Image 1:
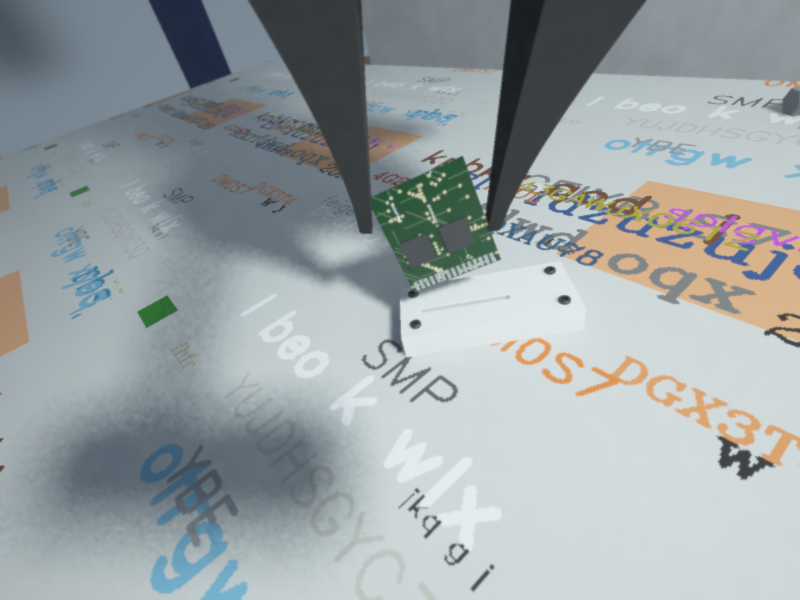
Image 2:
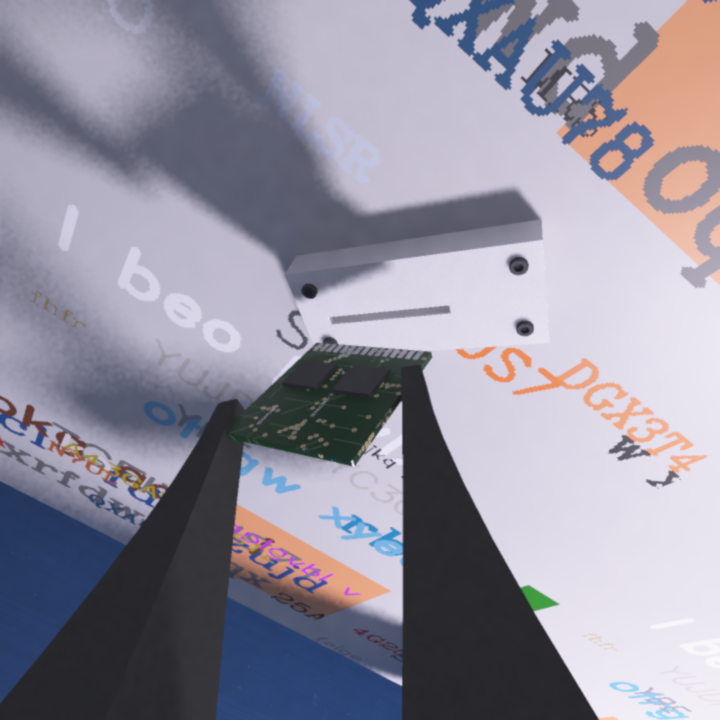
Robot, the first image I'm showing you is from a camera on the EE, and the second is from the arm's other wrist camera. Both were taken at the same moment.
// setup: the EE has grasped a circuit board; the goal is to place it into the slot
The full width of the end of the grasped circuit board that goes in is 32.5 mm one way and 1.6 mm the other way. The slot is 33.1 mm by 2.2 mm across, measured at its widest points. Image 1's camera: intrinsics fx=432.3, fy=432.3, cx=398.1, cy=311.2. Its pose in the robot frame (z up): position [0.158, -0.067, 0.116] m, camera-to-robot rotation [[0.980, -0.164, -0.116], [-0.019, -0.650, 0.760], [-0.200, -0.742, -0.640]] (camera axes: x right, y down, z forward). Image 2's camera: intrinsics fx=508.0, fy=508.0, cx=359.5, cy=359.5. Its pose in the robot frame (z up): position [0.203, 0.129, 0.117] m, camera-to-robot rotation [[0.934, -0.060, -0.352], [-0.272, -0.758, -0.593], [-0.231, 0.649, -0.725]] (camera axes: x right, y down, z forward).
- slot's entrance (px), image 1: [464, 303]
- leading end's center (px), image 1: [456, 275]
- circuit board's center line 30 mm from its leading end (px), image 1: [423, 199]
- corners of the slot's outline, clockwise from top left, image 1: [420, 309], [508, 294], [509, 298], [420, 312]
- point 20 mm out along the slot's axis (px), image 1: [458, 259]
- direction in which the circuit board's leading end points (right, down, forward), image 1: [0.42, 0.77, 0.48]
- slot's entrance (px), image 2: [387, 315]
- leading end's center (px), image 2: [371, 349]
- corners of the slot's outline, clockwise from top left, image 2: [328, 317], [448, 305], [450, 312], [331, 324]
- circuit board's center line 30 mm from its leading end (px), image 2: [303, 424]
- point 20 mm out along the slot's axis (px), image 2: [370, 365]
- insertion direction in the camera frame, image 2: [0.23, -0.65, 0.72]
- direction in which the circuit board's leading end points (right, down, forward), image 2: [0.47, -0.53, 0.70]
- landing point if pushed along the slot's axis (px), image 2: [382, 316]
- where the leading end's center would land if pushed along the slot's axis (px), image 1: [460, 304]

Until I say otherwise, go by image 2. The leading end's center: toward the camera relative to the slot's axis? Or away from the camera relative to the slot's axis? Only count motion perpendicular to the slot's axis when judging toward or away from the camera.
away

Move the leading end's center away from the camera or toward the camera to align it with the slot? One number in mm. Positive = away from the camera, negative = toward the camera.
-1.0

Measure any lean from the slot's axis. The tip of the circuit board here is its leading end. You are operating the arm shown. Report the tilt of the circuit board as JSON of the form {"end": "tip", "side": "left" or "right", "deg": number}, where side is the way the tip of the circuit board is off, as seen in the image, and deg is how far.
{"end": "tip", "side": "right", "deg": 16}

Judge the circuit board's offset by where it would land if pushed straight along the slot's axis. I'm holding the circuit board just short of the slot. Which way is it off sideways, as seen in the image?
Left.

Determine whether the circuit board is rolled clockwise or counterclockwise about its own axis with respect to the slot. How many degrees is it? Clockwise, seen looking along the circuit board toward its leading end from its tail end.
0°

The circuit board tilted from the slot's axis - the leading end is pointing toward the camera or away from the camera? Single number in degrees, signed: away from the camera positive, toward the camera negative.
1

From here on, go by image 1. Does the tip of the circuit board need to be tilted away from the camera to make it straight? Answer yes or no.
yes
